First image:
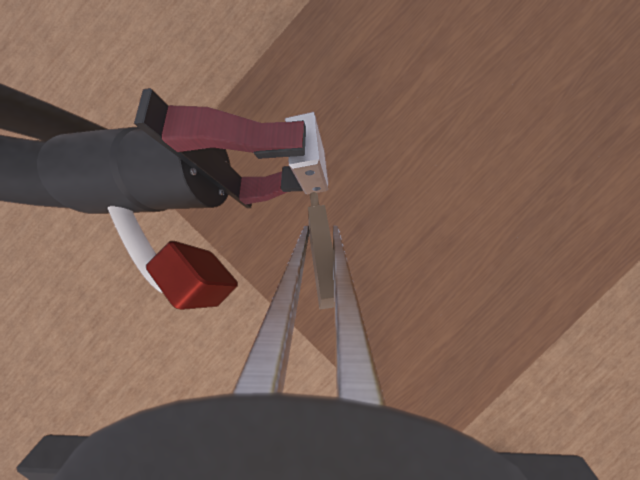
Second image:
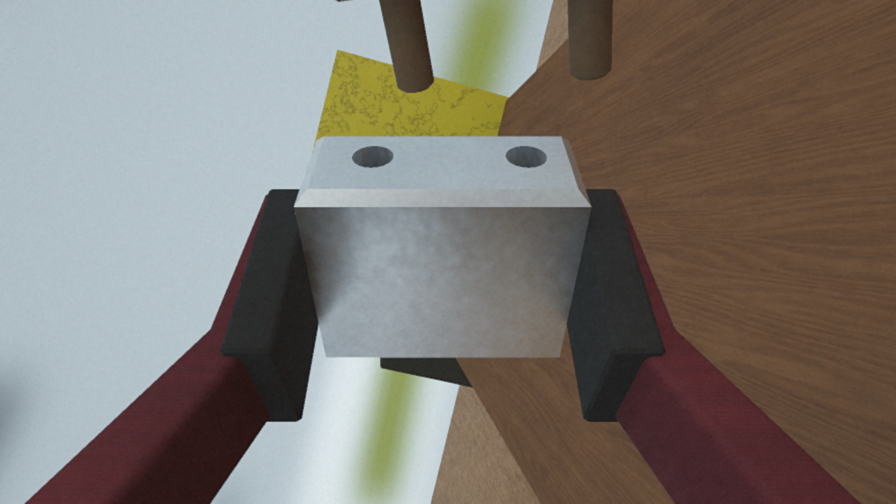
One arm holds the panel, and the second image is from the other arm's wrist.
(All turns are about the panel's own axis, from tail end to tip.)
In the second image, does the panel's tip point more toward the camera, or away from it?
away
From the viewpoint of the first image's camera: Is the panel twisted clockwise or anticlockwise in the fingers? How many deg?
3.6 deg clockwise
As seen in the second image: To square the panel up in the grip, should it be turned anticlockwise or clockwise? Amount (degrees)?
3.6 deg anticlockwise
